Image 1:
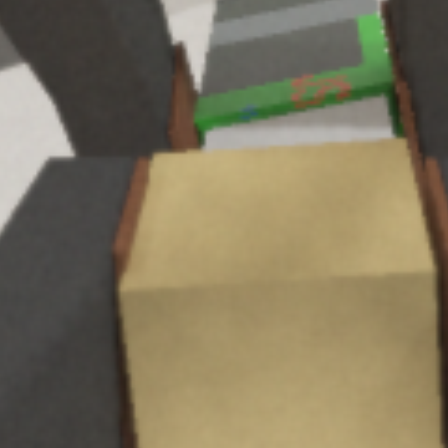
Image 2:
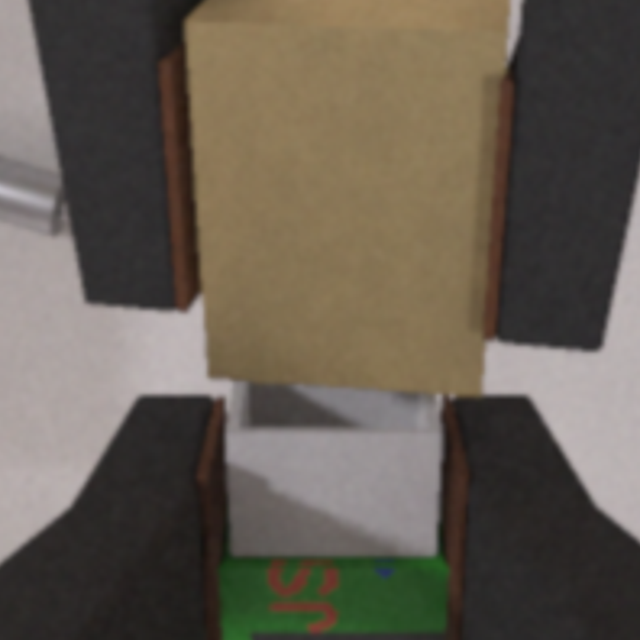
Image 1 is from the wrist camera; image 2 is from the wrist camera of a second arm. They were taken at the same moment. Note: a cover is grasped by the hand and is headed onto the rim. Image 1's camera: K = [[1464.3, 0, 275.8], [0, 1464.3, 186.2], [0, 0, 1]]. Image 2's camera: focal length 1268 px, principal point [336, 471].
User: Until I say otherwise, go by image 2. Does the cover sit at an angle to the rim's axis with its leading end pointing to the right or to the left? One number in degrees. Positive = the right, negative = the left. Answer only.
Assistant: 0

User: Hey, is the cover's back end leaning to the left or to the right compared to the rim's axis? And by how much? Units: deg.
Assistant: 0°

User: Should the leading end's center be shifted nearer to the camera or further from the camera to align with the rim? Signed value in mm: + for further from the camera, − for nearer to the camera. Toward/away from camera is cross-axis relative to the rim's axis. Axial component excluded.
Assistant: +2.1

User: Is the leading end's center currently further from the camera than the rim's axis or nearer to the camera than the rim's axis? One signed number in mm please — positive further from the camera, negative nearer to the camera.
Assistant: -2.1

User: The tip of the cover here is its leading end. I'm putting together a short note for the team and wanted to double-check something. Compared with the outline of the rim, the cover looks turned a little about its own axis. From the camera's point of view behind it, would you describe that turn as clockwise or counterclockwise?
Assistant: Clockwise

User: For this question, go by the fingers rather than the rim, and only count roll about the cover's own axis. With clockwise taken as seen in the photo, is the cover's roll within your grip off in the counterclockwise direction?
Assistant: Yes

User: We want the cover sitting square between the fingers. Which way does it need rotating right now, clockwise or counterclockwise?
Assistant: It needs rotating clockwise, by 4°.

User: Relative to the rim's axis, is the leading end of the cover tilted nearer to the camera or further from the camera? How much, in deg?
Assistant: 0°

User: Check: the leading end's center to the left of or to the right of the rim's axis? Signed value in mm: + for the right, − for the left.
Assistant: +2.1

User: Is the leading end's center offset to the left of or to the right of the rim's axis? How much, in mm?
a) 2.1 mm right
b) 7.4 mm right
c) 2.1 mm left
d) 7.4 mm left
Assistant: a

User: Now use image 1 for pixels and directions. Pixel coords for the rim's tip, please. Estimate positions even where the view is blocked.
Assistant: [311, 225]

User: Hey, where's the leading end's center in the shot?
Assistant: [286, 237]

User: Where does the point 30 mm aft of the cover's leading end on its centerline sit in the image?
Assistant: [285, 388]

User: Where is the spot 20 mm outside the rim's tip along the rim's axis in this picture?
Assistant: [314, 312]

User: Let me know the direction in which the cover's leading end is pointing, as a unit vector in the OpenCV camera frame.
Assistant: [0.01, -0.36, 0.93]

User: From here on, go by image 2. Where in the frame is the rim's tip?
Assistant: [333, 393]

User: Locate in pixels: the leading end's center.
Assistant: [356, 340]

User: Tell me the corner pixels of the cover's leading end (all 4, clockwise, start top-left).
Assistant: [249, 290], [489, 303], [482, 398], [207, 380]

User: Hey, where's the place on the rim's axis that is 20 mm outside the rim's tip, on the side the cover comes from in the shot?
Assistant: [333, 196]

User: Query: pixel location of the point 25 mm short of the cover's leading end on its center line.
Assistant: [359, 67]

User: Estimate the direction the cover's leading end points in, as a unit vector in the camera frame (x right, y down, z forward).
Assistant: [0.00, 0.84, 0.54]

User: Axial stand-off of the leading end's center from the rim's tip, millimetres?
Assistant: 6.9 mm

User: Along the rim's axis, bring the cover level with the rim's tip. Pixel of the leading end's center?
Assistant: [355, 404]

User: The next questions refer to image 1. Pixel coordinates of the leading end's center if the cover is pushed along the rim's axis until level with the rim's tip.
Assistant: [286, 210]
